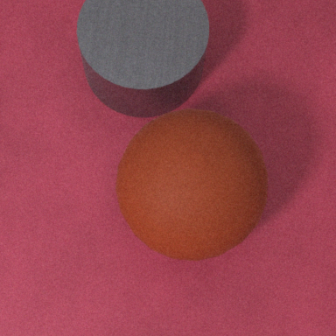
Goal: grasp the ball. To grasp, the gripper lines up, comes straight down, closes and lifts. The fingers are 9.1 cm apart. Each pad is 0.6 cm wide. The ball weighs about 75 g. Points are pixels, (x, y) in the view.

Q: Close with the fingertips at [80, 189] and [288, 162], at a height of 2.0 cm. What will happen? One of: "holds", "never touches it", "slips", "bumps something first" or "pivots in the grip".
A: holds
